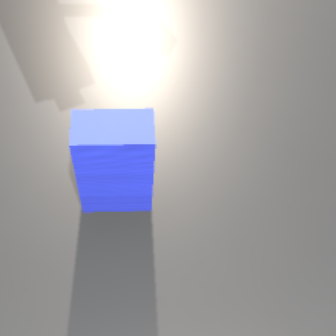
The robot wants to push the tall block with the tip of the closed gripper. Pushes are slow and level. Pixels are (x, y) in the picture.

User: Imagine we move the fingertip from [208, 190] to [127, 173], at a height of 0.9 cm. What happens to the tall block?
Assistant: It slides, and turns counterclockwise by about 30° (seen from above).
